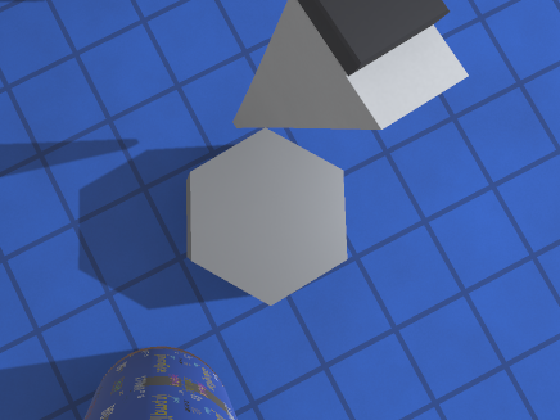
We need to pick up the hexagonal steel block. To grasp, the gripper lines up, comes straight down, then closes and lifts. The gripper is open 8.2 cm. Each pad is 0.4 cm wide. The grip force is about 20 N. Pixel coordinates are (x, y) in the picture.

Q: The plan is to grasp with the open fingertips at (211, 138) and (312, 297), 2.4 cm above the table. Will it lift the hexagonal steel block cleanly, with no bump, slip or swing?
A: Yes
